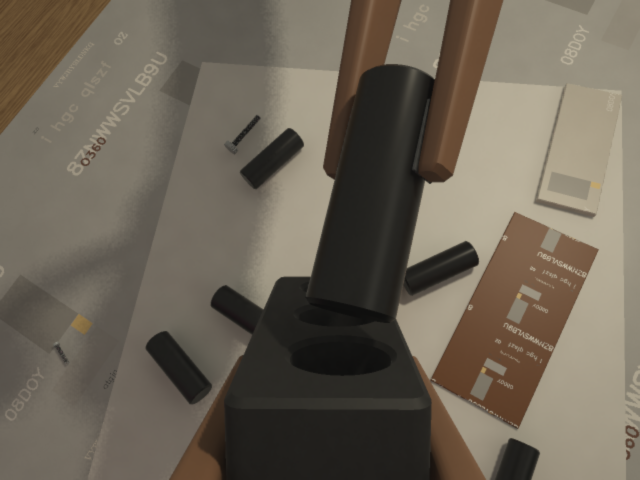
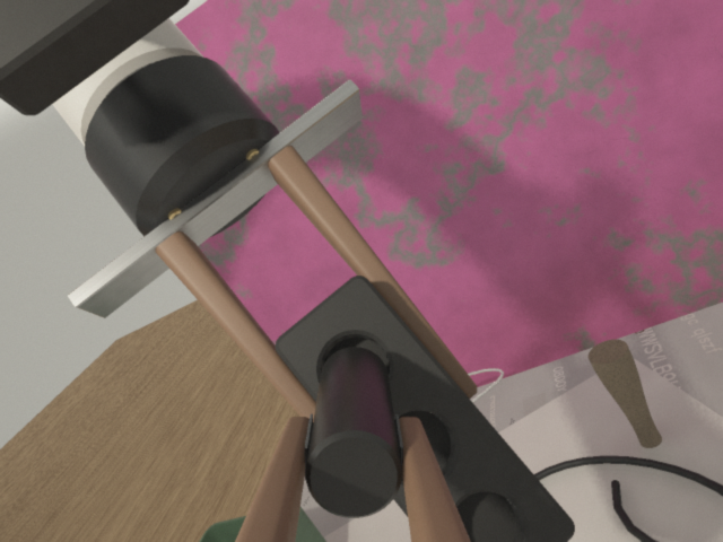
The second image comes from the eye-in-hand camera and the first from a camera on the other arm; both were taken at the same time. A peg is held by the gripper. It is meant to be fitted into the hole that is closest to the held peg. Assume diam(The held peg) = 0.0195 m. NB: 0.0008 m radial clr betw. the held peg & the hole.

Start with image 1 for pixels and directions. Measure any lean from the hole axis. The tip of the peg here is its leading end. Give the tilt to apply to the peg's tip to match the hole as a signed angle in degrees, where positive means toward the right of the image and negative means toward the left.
+13°
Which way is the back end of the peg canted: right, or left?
It's canted right.
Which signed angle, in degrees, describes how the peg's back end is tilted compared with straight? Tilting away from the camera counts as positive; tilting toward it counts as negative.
+20°
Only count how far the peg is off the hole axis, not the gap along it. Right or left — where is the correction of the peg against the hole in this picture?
Left
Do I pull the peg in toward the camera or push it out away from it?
Pull it in toward the camera, 2 mm.
